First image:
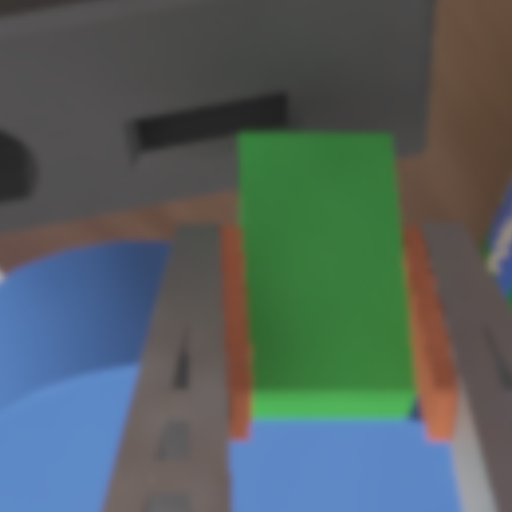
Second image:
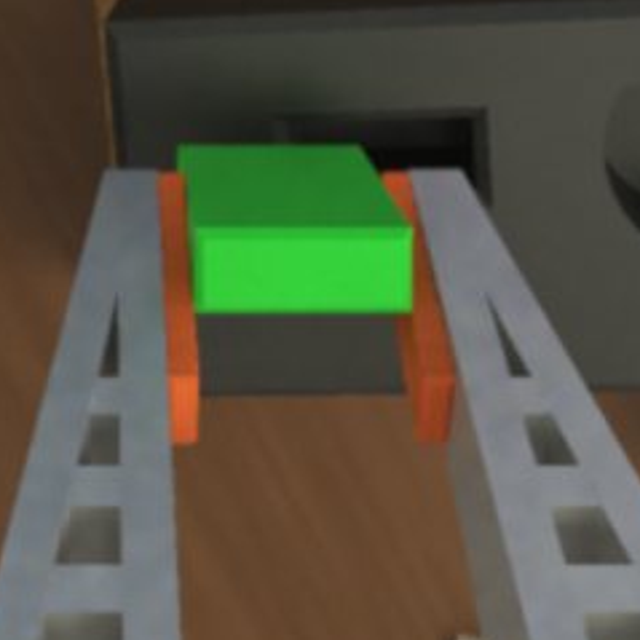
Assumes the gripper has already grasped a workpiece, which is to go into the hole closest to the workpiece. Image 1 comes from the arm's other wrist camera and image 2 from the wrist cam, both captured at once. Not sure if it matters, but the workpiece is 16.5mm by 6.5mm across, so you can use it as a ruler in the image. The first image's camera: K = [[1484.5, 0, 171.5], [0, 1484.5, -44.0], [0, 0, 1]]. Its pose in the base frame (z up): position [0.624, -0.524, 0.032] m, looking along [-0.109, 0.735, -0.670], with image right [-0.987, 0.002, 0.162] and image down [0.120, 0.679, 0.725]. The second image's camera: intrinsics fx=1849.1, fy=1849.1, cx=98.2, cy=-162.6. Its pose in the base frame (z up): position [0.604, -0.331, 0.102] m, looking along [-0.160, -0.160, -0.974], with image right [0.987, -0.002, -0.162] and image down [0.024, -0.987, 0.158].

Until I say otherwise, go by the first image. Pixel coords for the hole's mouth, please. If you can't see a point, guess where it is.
(214, 130)
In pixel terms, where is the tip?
(312, 142)
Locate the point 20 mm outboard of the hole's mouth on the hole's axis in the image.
(249, 286)
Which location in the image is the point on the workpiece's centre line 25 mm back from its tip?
(326, 361)
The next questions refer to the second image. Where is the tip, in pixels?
(267, 179)
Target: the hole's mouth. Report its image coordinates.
(381, 161)
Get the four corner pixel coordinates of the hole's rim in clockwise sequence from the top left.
(286, 127), (473, 120), (477, 195), (291, 201)
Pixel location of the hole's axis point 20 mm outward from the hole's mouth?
(378, 241)
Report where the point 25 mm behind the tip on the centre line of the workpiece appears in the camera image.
(297, 254)
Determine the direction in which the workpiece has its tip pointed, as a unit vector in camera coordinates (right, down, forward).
[0.00, -0.05, 1.00]
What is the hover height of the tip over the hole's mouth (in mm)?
4 mm
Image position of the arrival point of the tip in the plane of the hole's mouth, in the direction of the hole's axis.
(270, 164)
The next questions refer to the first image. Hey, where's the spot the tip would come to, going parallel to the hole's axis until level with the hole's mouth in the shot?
(304, 113)
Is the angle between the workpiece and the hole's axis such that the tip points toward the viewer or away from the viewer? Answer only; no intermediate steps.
toward
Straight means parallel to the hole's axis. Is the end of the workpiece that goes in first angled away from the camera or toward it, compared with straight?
toward
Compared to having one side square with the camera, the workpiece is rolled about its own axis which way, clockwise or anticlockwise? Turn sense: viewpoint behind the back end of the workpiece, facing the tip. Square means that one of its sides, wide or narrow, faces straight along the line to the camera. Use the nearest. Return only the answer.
clockwise
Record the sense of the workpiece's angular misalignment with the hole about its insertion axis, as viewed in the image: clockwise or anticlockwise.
clockwise
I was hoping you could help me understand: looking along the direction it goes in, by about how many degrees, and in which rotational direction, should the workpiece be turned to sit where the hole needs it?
5° counterclockwise
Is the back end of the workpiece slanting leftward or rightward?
It slants leftward.
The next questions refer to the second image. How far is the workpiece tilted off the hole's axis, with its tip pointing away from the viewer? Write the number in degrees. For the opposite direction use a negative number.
+7
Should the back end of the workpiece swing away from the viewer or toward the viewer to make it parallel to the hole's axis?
away
